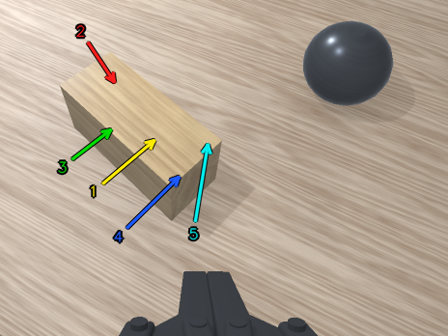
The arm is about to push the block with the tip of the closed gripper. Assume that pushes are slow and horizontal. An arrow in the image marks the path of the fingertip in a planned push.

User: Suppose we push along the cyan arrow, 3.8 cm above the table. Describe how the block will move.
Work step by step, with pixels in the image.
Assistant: The push goes from [195, 221] to [207, 144].
In the image, it goes mostly up.
The center of mass is at [139, 133]. Projected to the push's height, it's at [138, 126].
The push's line passes right of the center of mass.
Pushing up, right of the center of mass, turns it counterclockwise.
Answer: It slides, and turns counterclockwise by about 25° (seen from above).
